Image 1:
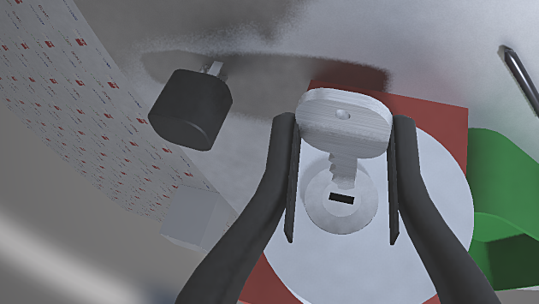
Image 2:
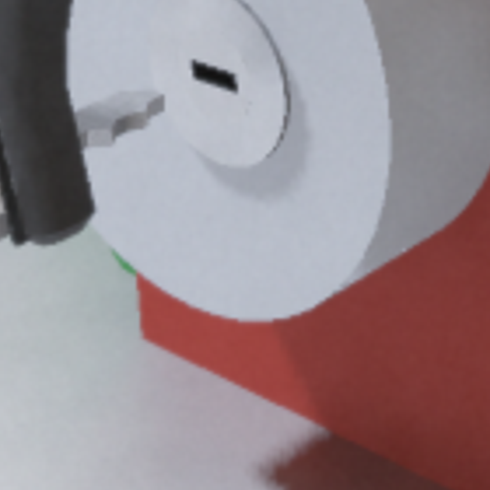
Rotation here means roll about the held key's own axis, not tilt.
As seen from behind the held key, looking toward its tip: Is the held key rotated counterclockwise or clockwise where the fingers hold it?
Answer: clockwise

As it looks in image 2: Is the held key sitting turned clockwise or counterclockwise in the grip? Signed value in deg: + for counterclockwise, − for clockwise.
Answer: -11
